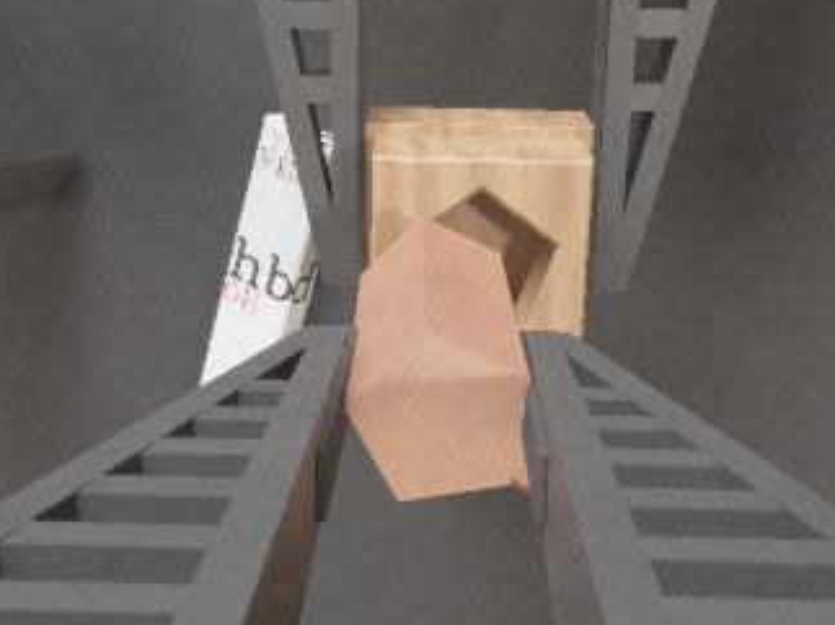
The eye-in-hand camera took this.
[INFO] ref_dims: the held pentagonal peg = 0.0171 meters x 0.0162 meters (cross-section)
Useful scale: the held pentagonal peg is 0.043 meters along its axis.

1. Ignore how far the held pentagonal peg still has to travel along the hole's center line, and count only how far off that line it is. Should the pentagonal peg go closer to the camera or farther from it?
Farther

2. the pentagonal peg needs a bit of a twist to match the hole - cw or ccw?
cw

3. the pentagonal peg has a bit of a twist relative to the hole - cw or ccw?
ccw

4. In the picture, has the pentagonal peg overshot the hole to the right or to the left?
It has overshot to the left.
